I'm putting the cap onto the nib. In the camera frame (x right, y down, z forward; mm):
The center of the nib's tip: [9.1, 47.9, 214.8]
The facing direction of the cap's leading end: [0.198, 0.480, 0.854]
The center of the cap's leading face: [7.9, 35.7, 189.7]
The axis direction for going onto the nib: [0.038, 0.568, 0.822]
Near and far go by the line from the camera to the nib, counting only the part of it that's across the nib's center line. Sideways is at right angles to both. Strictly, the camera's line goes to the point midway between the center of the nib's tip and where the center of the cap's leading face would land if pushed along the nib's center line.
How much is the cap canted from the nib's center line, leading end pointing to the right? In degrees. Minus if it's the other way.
9.2

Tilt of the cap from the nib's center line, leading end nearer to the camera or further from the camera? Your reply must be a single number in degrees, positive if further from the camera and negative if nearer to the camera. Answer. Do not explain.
5.4

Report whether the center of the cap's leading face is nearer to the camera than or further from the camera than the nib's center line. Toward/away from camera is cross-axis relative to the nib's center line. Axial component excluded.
Nearer
